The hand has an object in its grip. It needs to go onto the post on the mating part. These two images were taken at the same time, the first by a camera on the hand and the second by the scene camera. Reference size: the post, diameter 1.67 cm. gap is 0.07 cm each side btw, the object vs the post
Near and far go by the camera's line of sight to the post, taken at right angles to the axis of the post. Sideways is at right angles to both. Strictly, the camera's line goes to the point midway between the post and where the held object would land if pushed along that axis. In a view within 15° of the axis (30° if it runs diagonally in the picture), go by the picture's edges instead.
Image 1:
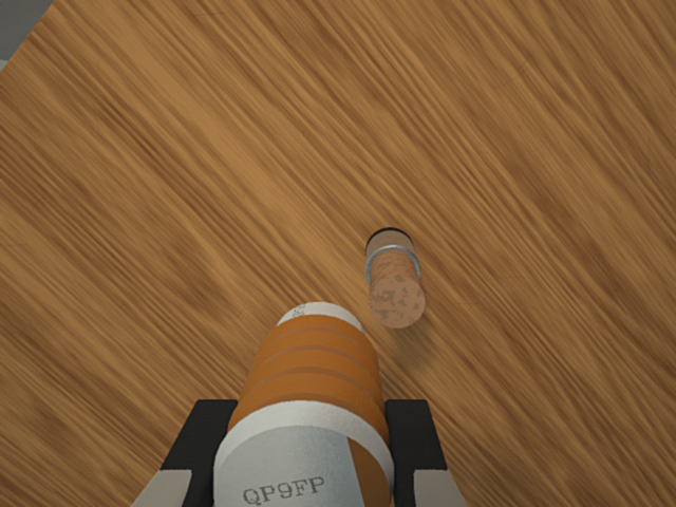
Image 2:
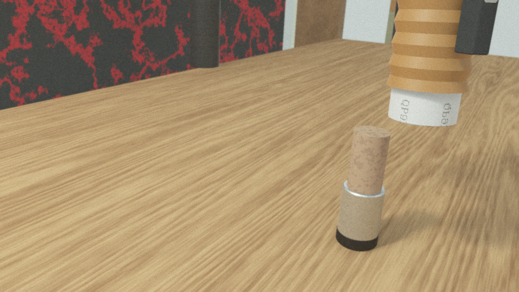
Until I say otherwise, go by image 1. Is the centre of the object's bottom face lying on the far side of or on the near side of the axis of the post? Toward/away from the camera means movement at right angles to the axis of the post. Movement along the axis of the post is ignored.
Far side
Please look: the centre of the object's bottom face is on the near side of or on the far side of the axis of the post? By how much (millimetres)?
9.4 mm to the far side
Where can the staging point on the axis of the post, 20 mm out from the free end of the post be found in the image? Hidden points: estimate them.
(401, 333)
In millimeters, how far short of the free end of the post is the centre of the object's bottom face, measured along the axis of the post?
12.5 mm
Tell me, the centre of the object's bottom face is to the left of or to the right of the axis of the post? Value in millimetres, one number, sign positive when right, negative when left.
-21.4
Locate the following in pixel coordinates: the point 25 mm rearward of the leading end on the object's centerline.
(313, 400)
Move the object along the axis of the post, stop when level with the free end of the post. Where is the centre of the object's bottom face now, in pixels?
(324, 325)
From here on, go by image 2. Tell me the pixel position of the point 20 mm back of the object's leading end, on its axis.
(428, 70)
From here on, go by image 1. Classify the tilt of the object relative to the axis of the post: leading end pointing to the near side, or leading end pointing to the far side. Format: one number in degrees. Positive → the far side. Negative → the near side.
-0.4
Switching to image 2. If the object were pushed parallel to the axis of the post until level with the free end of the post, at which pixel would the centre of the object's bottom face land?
(416, 147)
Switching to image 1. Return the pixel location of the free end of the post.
(397, 302)
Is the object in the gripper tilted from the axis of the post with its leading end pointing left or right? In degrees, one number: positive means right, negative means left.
-3.8
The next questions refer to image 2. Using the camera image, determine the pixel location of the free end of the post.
(372, 131)
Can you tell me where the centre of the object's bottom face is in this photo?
(421, 118)
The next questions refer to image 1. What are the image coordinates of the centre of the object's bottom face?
(319, 345)
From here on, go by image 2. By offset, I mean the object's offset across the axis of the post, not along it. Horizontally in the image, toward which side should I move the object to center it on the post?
The left.
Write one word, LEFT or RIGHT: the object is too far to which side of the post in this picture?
RIGHT
